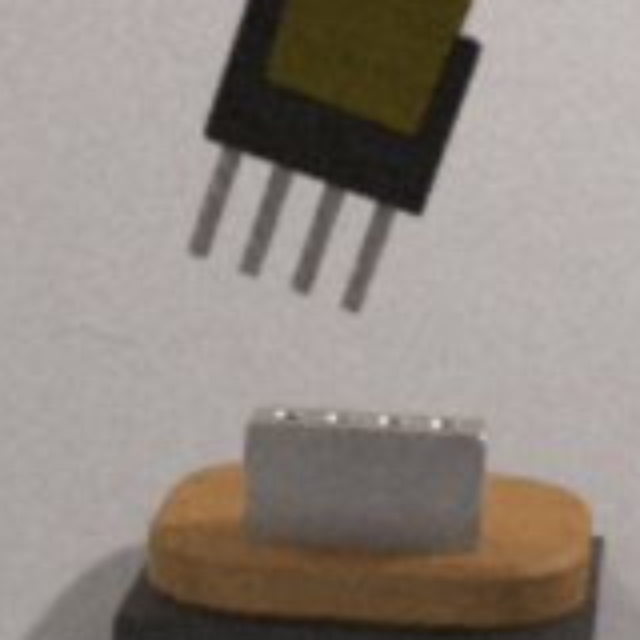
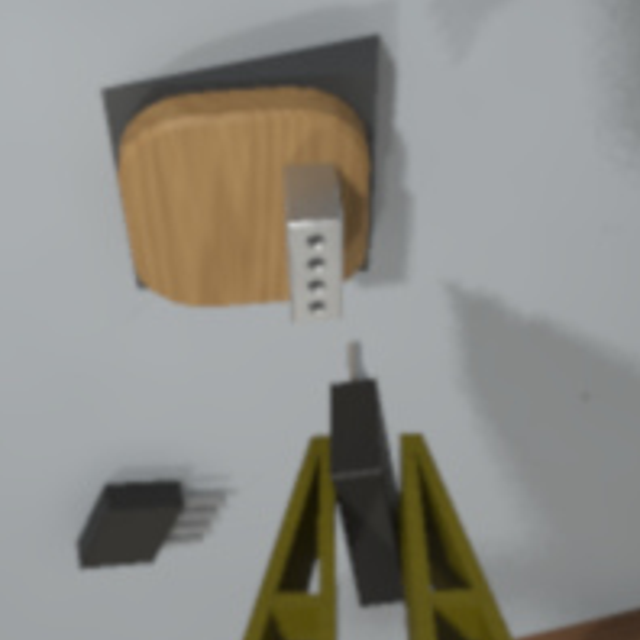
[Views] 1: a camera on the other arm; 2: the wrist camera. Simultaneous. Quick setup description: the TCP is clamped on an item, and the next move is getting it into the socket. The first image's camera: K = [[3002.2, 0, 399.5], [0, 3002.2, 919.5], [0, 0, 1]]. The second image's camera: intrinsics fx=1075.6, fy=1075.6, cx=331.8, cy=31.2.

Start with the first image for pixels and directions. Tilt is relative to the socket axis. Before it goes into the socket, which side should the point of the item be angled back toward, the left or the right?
It should be angled back toward the right.

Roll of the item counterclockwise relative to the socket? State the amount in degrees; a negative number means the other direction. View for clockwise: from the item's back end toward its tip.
+9

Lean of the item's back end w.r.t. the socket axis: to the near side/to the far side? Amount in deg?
3° to the far side

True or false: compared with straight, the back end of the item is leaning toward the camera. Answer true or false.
false

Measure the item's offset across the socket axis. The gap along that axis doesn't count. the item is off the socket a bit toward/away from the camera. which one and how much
toward, 4 mm

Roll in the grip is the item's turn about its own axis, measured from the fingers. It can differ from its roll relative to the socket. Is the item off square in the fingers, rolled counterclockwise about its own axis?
Yes
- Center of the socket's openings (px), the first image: [368, 420]
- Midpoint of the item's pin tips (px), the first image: [273, 283]
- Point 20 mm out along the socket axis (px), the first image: [375, 212]
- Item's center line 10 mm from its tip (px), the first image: [309, 180]
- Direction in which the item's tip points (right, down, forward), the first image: [-0.34, 0.89, 0.31]
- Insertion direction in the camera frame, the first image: [-0.04, 0.92, 0.39]
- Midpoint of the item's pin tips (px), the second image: [363, 389]
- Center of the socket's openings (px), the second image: [316, 275]
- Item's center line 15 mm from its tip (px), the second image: [367, 467]
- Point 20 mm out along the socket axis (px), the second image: [329, 395]
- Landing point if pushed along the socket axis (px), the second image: [352, 309]
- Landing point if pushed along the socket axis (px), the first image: [270, 427]
